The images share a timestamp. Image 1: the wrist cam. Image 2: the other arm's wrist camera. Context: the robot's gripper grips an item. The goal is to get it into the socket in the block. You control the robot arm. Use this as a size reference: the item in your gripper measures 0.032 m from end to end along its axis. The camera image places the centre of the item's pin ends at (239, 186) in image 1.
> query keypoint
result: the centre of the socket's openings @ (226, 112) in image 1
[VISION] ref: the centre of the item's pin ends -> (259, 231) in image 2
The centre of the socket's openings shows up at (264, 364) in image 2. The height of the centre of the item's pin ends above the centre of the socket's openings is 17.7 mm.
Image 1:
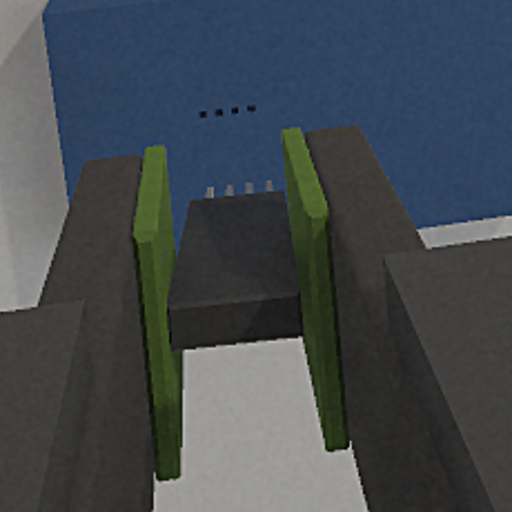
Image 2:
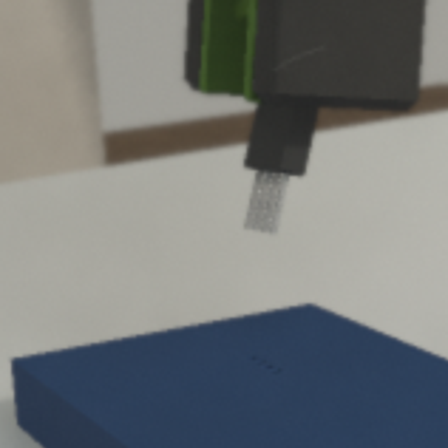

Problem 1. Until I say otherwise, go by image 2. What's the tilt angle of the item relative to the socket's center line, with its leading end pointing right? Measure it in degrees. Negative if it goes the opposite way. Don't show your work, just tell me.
-16
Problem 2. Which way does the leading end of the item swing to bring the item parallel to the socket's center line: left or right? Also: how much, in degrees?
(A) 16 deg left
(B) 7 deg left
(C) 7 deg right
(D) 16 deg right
D
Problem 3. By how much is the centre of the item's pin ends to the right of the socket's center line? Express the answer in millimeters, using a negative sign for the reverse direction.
0.6
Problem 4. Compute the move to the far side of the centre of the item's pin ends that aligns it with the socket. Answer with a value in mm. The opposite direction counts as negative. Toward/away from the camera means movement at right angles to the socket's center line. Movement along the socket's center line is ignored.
0.4
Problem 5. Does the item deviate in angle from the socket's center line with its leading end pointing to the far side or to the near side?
Near side
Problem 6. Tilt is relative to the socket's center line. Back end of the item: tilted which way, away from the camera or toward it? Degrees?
Away from the camera, 11°
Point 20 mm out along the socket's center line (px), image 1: (236, 202)
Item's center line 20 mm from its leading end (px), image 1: (237, 257)
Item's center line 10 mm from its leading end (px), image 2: (276, 155)
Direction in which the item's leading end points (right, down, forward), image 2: [-0.20, 0.98, -0.07]
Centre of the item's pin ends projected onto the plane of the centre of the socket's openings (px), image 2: (269, 364)
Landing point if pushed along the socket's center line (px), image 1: (230, 109)
